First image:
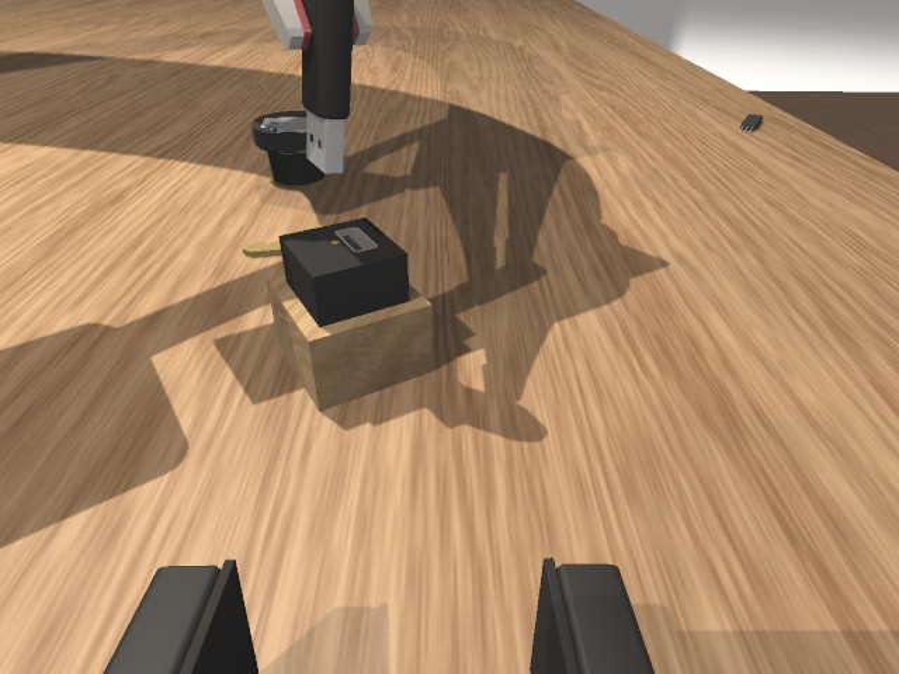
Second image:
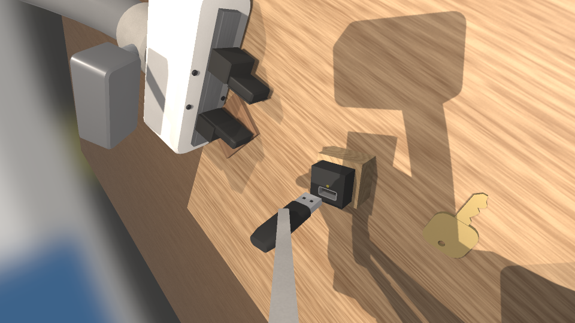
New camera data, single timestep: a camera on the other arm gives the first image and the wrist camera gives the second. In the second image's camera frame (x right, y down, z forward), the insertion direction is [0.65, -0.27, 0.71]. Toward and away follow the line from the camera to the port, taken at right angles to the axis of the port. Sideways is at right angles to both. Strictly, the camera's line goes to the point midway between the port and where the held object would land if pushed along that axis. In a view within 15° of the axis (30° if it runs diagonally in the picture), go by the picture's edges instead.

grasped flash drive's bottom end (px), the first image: (324, 165)
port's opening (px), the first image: (356, 239)
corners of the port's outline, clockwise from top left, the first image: (336, 232), (355, 227), (376, 246), (356, 251)
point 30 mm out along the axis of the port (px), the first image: (345, 116)
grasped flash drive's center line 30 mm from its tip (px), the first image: (327, 21)
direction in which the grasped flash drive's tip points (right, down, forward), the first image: [-0.13, 0.85, 0.52]
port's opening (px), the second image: (327, 193)
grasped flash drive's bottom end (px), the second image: (313, 198)
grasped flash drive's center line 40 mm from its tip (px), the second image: (266, 237)
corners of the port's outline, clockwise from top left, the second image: (319, 186), (336, 193), (335, 200), (319, 193)
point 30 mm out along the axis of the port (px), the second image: (299, 212)
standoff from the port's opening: 19.2 mm
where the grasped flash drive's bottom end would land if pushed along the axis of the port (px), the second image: (330, 186)
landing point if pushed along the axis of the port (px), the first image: (332, 241)
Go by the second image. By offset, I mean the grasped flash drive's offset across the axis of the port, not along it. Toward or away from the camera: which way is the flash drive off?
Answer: Toward the camera
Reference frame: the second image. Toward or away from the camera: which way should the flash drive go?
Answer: Away from the camera
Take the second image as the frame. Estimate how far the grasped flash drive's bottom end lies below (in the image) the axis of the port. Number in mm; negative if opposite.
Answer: -2.4
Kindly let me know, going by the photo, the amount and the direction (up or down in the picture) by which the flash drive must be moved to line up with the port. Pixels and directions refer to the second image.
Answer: Down, 2.4 mm
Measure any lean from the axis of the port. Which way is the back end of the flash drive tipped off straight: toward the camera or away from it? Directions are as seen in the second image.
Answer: The back end is tipped away from the camera.
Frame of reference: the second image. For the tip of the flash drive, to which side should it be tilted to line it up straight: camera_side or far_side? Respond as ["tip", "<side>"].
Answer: ["tip", "far_side"]
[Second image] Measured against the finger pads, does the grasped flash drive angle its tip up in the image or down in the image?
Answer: up
